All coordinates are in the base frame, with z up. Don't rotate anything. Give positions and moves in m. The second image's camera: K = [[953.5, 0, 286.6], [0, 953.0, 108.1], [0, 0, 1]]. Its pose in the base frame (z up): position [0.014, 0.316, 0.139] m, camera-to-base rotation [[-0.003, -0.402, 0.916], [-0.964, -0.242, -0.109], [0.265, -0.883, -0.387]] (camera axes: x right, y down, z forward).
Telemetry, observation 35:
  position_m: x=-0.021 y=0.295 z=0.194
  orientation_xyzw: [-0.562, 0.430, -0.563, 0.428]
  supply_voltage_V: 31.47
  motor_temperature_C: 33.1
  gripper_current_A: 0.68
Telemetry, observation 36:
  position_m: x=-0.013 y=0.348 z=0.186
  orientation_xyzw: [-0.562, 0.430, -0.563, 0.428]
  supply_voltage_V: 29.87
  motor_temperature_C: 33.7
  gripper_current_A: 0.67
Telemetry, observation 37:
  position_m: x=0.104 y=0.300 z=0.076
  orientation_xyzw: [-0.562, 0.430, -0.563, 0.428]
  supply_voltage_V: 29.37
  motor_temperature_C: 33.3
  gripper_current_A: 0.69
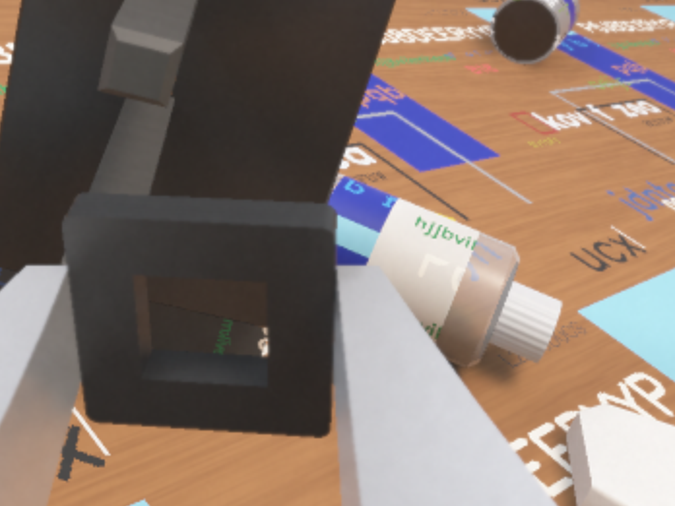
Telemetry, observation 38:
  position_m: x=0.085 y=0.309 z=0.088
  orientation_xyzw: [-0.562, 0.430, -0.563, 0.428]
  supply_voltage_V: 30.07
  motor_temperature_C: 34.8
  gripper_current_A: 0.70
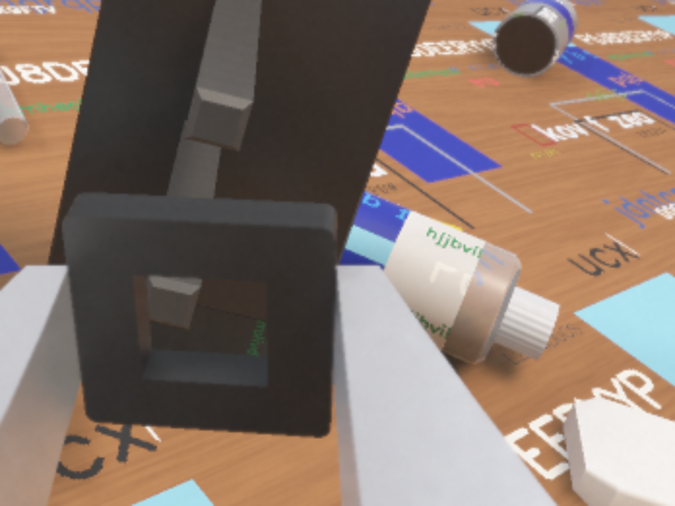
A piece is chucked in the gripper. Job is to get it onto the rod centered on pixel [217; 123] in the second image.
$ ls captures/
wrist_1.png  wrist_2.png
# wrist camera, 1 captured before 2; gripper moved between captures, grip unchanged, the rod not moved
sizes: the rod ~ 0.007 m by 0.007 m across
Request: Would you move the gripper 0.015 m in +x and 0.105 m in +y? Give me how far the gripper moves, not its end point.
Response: x=0.015 y=0.105 z=0.000
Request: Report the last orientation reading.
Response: [-0.562, 0.430, -0.563, 0.428]
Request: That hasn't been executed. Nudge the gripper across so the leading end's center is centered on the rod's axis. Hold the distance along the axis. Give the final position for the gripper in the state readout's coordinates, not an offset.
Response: x=0.085 y=0.311 z=0.092
